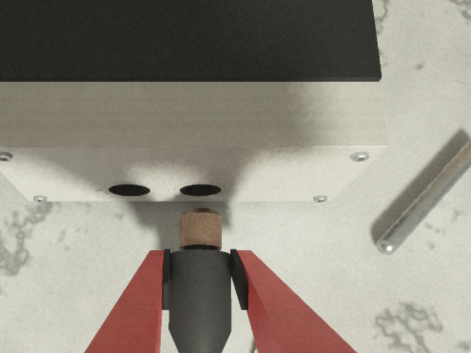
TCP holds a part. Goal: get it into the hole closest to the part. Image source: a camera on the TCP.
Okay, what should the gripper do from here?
It's lined up and straight, so slide it straight in.

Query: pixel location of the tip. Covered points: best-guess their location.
(200,211)

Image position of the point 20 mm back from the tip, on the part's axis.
(200,274)

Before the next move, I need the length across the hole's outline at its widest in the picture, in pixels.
42

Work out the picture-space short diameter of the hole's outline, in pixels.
12

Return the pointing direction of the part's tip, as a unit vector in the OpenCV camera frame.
[0.02, -0.96, 0.29]

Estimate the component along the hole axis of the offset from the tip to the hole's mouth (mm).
7.0

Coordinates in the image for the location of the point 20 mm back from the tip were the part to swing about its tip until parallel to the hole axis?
(201,274)

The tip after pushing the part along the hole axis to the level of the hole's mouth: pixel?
(200,190)
